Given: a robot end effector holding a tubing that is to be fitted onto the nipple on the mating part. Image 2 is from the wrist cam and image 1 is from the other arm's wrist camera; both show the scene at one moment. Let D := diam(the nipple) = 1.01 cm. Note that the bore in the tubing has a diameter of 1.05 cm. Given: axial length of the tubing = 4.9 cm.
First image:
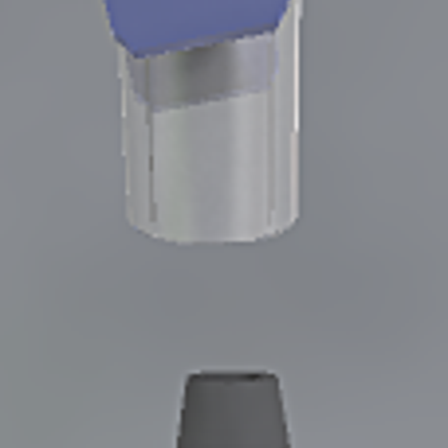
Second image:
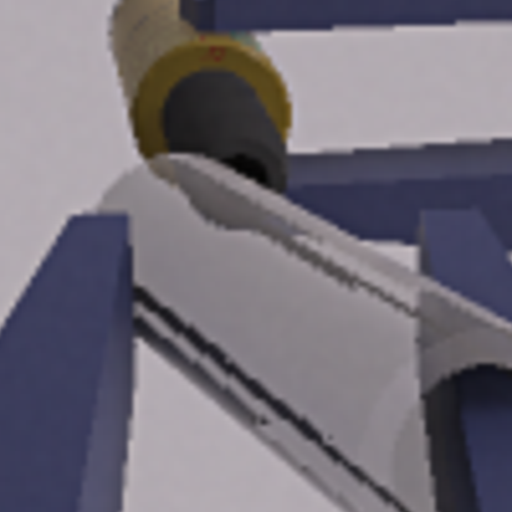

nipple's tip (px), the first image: (232, 376)
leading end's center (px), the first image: (212, 218)
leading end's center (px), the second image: (173, 244)
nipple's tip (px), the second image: (240, 183)
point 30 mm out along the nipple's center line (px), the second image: (285, 285)
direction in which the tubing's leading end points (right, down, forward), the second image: [-0.39, -0.24, 0.89]
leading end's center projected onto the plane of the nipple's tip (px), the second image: (162, 204)
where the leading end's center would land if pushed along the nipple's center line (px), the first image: (215, 367)
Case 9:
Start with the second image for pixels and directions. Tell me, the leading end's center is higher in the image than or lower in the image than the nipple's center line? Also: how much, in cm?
lower, 0.16 cm
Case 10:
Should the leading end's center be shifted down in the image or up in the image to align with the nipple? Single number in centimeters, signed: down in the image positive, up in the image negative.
-0.16
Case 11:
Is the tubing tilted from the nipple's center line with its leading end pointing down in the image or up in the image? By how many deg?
down, 0.6°
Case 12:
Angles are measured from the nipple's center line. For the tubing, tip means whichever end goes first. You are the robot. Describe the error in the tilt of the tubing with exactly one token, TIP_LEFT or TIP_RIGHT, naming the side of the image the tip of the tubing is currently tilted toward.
TIP_LEFT
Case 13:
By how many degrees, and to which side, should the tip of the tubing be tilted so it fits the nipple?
16.2° to the right
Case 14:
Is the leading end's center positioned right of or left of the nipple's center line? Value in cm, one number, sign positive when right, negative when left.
-0.67
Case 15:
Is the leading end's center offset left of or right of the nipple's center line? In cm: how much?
left, 0.67 cm
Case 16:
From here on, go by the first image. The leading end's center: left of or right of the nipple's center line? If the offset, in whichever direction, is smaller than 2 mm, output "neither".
neither
